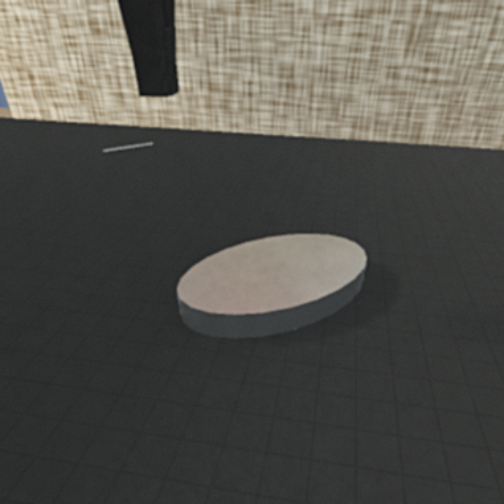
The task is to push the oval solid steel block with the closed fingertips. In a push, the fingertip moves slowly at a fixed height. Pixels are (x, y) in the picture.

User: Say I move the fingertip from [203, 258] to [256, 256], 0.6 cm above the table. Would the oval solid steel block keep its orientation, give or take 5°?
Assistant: No.
